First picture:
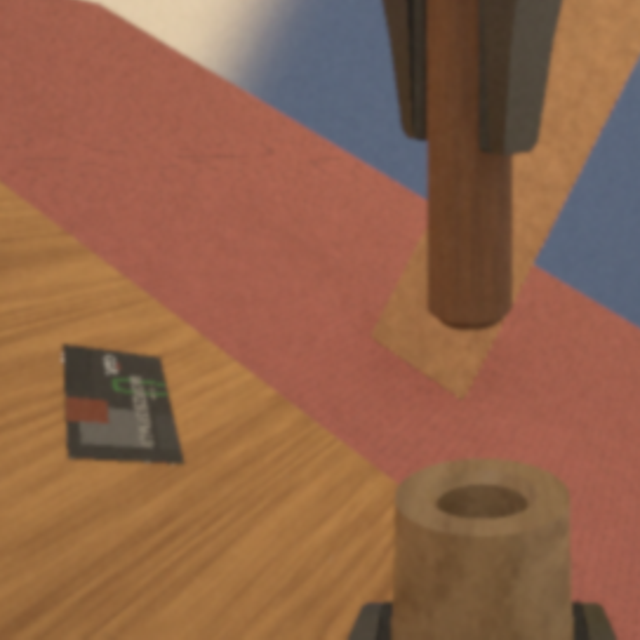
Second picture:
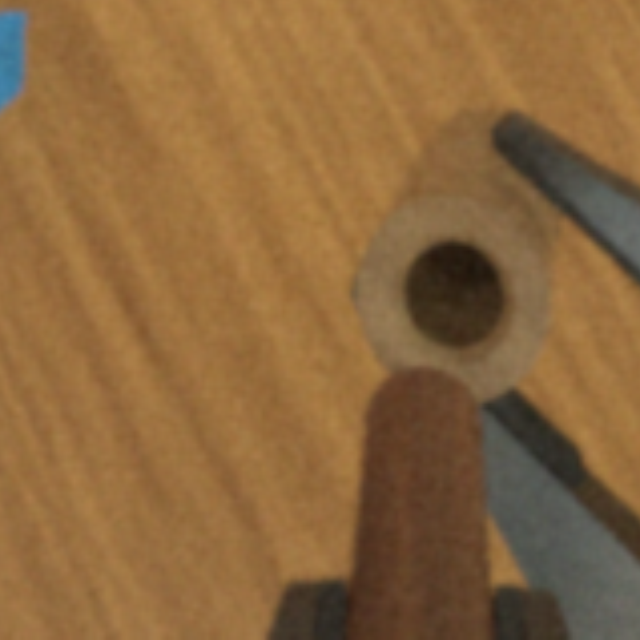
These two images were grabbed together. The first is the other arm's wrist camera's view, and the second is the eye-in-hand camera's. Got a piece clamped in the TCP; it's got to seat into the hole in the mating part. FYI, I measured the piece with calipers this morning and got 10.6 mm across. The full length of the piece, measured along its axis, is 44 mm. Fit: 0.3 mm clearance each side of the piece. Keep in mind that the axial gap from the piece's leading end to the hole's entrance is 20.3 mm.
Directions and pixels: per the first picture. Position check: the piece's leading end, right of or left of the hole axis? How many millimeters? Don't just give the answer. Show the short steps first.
Tip at (470, 318), hole at (482, 492)
Gap along the axis ≈ 20.3 mm
Pushed straight in, it lands at (469, 497)
Its miss has a component of 12.8 px left
Scale that way ≈ 8.32 px/mm
Offset = 12.8 / 8.32 = 1.5 mm
Final answer: 1.5 mm left
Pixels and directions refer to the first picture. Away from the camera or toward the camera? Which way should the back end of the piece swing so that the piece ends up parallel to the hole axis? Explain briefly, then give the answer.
If it were straight, the piece would be seen about 79° from end-on
It's seen about 68° from end-on
Its back end leans 79 - 68 = 11° toward the camera, so its tip points away from the camera
Final answer: away
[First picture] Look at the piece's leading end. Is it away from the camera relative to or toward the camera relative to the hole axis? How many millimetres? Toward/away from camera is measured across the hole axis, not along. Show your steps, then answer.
The first picture: tip at (470, 318), hole at (482, 492)
The second picture: tip at (423, 413), hole at (452, 298)
Let g be the gap along the axis, d the offset away from the first picture's camera, and s the offset to the right in the first picture
s ≈ -1.5 mm
In the first picture it looks 18.3 mm out along the axis: 0.93 g + 0.37 d = 18.3
In the second picture it looks 0.6 mm across the axis (right is positive): -0.91 d + 0.41 s = 0.6
Solving: g = 20.2 mm, d = -1.3 mm
Final answer: 1.3 mm toward
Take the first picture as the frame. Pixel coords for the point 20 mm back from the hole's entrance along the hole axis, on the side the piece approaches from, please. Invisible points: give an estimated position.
(482, 319)
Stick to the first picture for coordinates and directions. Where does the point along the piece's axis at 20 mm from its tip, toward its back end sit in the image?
(470, 158)
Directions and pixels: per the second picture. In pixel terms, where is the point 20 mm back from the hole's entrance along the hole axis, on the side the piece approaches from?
(424, 387)
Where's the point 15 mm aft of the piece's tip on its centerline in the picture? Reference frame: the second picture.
(421, 534)
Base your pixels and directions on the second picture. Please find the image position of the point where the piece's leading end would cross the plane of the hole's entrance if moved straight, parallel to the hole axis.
(452, 319)
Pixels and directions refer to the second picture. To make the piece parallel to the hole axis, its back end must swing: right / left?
left
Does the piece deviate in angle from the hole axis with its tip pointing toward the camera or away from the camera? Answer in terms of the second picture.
toward
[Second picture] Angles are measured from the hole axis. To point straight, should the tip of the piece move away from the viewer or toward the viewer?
away
